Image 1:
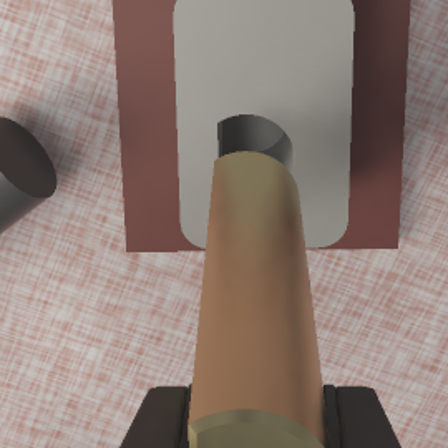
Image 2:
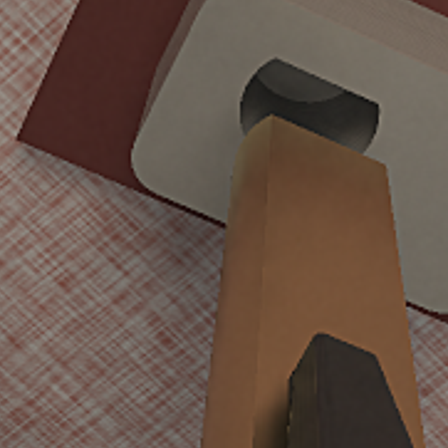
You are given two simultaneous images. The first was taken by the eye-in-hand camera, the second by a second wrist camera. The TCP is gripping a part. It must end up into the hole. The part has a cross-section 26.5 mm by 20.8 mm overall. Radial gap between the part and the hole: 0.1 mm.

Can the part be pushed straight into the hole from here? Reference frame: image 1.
Yes. It's lined up and straight, so push it straight in.
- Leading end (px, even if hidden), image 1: (245,198)
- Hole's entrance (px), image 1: (246,159)
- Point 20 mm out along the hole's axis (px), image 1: (245,194)
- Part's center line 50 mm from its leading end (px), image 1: (244,325)
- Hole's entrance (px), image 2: (309,113)
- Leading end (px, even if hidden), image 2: (309,171)
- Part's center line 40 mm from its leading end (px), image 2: (311,315)
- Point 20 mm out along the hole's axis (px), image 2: (310,165)
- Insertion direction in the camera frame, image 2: [0.01, -0.30, 0.95]
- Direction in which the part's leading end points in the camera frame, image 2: [0.01, -0.30, 0.95]
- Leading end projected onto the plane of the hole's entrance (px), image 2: (309,113)
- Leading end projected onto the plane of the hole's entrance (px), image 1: (246,159)
